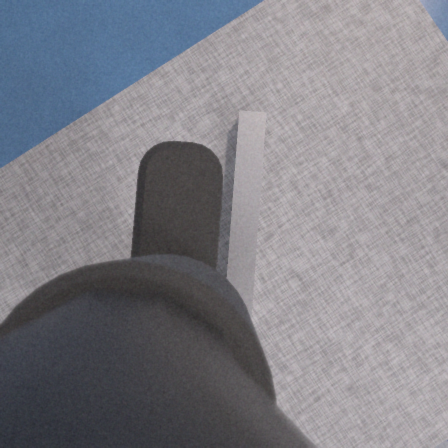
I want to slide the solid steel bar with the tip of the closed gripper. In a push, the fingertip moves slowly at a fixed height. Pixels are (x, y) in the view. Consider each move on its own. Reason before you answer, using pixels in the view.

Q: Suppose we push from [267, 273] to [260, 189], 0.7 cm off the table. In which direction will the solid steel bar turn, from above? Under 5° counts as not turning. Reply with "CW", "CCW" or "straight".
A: Center of mass: [243, 229]
Looking along the push, its line passes 1.4 cm right of the center of mass.
The fingertip meets that side 81° from head-on, so it slides along it, and the force ends up near the center of mass.
Answer: straight

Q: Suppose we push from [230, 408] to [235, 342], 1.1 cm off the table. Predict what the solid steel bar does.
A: Center of mass: [243, 229]
The line of the push goes through the center of mass.
That leaves almost no lever to turn it.
Answer: It slides along with almost no turn.

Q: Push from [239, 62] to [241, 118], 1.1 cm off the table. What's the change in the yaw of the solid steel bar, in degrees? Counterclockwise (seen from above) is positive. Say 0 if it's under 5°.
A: Center of mass: [243, 229]
Looking along the push, its line passes 0.1 cm left of the center of mass.
That leaves almost no lever to turn it.
Answer: 0
